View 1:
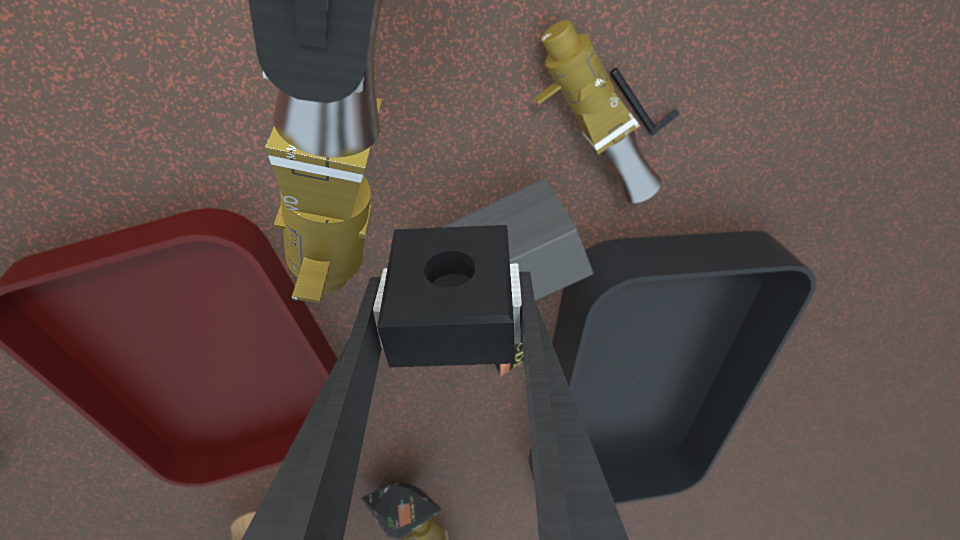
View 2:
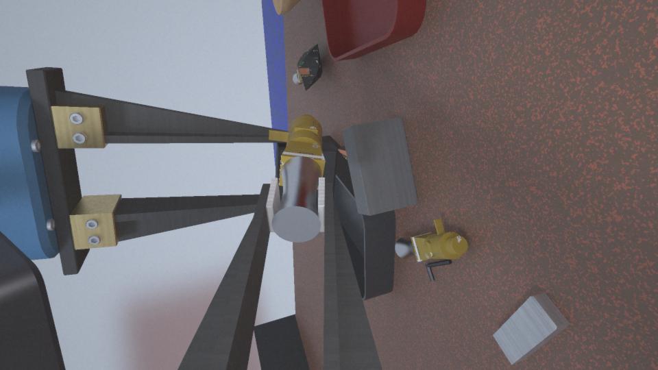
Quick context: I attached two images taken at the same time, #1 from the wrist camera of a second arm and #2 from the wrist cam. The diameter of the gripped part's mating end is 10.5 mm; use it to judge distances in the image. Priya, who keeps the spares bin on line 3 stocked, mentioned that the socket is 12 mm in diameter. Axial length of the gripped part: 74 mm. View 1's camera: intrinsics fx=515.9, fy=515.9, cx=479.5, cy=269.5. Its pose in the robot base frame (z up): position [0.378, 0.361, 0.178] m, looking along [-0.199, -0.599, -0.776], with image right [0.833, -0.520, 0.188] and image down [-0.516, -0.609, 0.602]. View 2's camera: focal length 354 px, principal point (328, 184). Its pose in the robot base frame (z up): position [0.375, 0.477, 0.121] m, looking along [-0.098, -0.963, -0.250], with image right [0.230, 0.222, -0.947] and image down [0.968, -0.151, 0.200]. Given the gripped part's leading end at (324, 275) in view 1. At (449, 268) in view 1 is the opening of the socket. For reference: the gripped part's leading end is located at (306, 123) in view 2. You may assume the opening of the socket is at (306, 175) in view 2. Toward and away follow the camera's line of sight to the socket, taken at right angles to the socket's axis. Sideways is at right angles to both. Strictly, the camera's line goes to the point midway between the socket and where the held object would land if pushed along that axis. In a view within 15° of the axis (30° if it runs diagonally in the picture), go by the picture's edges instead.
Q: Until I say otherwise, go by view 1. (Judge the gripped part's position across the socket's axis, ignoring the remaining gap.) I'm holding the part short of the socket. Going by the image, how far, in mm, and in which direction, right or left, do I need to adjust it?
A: 27.7 mm, right
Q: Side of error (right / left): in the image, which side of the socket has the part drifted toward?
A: Left
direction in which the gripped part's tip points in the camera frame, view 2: [-0.01, -0.60, 0.80]
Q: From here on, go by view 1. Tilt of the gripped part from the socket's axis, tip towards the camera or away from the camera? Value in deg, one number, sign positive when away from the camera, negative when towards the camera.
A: +13.9
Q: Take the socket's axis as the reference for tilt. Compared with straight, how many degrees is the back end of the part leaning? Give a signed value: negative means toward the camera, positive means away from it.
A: -13.9°
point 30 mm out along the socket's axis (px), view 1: (435, 156)
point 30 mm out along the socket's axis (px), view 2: (315, 196)
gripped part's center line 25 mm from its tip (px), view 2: (303, 149)
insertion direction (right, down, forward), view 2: [-0.19, -0.34, 0.92]
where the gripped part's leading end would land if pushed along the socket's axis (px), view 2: (306, 122)
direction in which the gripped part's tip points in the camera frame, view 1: [-0.25, 0.57, 0.79]
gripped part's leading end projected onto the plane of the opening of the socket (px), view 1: (326, 280)
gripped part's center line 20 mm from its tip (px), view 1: (325, 218)
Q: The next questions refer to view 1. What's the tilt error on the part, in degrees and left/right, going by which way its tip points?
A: 13.8° left
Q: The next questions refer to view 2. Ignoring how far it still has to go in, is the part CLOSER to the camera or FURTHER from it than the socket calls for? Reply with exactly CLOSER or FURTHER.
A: CLOSER
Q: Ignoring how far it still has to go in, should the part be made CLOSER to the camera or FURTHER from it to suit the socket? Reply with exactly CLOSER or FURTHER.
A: FURTHER
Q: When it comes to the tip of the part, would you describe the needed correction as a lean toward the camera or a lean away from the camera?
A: Away
